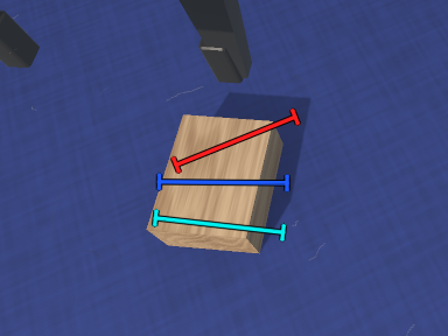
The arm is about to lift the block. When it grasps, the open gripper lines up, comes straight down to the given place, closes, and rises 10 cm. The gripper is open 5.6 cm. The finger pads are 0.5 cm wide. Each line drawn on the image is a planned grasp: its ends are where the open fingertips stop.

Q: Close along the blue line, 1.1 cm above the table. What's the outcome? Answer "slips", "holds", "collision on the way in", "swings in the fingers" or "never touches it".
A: holds
